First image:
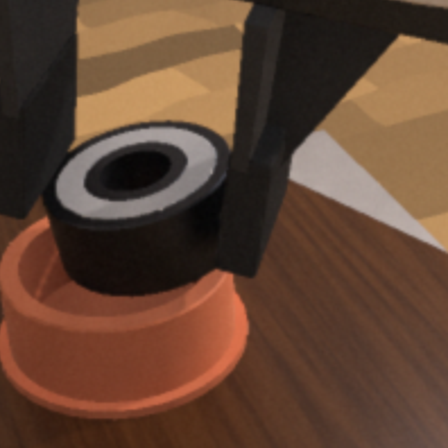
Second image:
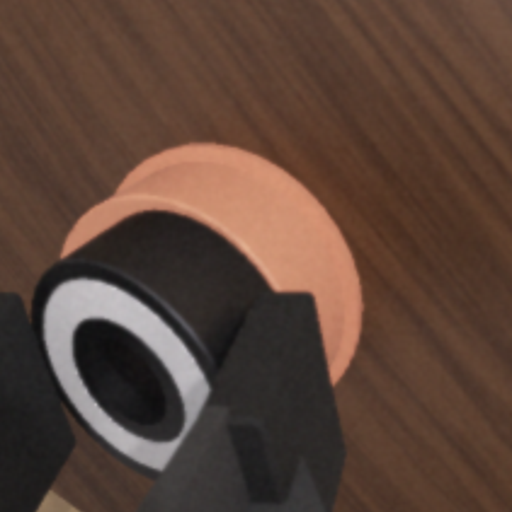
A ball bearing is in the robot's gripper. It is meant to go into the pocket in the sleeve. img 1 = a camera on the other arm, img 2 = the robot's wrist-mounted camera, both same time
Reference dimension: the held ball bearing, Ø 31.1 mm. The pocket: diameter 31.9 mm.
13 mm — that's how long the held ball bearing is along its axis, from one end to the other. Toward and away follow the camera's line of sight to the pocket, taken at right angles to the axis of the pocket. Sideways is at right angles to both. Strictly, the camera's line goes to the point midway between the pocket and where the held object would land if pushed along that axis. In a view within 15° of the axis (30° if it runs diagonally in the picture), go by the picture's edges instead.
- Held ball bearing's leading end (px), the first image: (152, 236)
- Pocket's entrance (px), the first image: (114, 258)
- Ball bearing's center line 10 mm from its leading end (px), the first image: (139, 186)
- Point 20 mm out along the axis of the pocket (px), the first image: (102, 152)
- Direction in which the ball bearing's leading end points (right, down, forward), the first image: [0.20, 0.83, 0.53]
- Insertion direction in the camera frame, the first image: [0.07, 0.86, 0.51]
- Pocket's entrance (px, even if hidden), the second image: (170, 335)
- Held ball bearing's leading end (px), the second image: (191, 324)
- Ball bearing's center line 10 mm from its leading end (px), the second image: (142, 367)
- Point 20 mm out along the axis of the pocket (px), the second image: (82, 417)
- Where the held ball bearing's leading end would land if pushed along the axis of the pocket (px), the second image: (201, 315)
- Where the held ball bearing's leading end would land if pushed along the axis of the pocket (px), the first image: (154, 249)

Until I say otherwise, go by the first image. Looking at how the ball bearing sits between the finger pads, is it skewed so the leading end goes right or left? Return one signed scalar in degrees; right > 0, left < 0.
17

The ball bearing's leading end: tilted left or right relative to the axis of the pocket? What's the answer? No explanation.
Right

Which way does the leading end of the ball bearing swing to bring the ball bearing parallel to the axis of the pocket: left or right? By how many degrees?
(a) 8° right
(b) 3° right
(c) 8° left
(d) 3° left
c

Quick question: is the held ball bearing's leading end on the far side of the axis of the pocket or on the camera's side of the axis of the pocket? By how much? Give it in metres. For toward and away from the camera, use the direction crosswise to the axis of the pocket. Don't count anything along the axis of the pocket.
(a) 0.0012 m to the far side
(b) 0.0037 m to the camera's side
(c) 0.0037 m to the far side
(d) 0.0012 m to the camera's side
a

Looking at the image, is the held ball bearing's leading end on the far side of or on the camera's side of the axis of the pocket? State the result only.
Far side

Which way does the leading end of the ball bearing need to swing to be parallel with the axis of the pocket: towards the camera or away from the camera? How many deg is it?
Towards, 1°

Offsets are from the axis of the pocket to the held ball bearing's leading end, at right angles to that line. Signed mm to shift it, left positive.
6.7 mm

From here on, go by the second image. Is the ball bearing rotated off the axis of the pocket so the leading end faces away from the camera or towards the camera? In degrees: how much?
Towards, 8°

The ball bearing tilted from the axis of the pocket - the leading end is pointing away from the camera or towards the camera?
Towards
